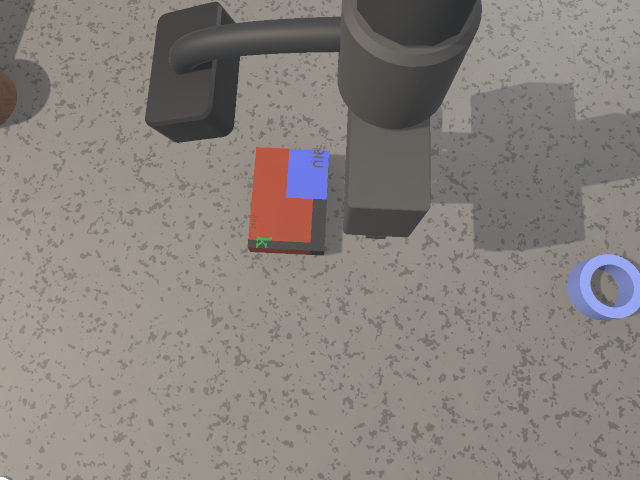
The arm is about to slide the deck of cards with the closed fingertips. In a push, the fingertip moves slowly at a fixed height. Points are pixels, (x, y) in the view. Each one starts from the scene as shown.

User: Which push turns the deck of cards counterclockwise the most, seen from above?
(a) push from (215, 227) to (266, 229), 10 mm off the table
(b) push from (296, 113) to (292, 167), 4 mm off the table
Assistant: (a)

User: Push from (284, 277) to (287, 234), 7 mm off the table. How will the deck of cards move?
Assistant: It slides along with almost no turn.

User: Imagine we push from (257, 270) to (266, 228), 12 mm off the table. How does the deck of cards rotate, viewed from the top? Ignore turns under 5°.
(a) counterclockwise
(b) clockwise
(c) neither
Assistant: b

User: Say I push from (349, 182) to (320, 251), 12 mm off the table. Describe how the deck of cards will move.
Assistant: It slides, and turns clockwise by about 10° (seen from above).

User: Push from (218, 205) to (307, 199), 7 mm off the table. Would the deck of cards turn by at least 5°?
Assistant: No.

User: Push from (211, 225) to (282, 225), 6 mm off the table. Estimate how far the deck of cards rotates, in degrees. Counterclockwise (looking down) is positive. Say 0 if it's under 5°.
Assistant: 18

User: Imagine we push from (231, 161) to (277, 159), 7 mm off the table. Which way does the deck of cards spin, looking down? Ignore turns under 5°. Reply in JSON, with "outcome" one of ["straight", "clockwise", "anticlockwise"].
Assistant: {"outcome": "clockwise"}
